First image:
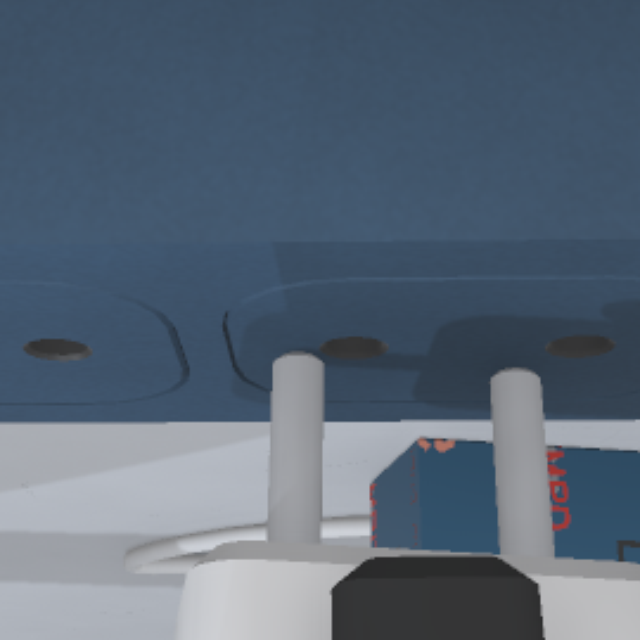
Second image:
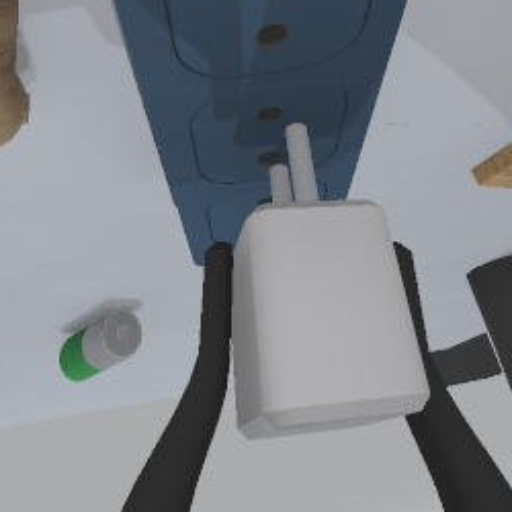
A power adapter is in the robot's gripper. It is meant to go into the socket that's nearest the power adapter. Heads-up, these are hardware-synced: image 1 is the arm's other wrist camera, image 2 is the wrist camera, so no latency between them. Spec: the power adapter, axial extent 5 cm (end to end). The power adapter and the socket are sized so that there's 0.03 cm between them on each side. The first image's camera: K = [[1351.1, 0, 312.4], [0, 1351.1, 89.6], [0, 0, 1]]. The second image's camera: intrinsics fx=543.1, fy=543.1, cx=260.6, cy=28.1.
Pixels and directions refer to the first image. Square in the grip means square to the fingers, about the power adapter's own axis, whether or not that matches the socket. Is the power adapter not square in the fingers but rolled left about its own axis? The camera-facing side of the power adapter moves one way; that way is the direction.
No
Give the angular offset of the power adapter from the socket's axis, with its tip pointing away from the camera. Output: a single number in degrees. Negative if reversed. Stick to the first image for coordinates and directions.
5
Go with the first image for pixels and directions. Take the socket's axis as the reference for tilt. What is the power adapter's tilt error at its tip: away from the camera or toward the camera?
The tip is off by 5° away from the camera.
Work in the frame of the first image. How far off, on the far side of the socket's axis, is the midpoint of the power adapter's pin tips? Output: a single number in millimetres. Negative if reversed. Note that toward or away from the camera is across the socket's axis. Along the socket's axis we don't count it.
3
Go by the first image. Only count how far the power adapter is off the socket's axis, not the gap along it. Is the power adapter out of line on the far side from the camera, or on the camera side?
On the far side from the camera, 3 mm.
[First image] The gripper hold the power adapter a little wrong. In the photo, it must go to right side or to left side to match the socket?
Right side
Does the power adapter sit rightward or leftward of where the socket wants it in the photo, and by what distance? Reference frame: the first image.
Leftward, 5 mm
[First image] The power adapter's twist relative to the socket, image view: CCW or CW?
CW
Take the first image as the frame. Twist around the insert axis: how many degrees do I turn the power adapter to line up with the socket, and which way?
9°, counterclockwise
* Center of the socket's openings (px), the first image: (466, 347)
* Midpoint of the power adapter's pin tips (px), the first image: (407, 367)
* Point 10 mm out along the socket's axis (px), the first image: (473, 467)
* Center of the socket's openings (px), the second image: (269, 138)
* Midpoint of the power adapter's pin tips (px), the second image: (286, 148)
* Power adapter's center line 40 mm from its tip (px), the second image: (316, 357)
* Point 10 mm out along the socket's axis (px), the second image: (279, 181)
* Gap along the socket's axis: 1 mm
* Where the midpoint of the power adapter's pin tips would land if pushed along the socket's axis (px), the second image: (285, 145)
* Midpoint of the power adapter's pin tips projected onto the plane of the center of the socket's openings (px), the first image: (407, 361)
